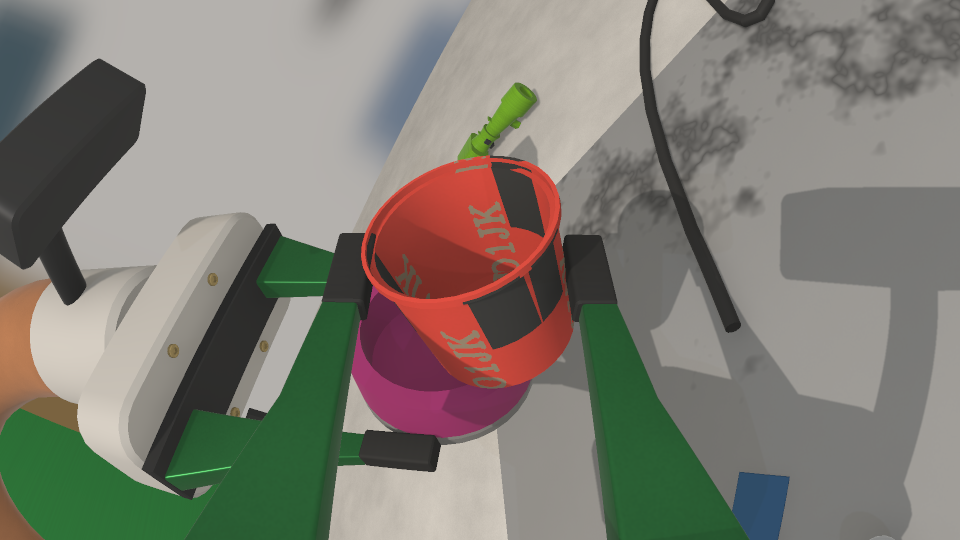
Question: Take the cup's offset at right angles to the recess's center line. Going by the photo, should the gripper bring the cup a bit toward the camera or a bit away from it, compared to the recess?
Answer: A bit away from the camera, 7.6 mm.
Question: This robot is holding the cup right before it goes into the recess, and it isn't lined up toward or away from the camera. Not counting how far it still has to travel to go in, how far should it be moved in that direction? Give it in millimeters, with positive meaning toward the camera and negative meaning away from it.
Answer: -7.6 mm
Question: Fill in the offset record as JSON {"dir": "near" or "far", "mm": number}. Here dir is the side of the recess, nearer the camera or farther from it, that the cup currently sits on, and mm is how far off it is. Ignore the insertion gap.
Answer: {"dir": "near", "mm": 7.6}
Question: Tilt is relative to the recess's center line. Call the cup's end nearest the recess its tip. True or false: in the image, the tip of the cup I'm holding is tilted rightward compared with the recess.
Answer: True
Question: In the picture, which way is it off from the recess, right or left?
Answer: right
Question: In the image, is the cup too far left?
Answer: No
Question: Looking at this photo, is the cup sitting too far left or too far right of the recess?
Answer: It's sitting too far right.
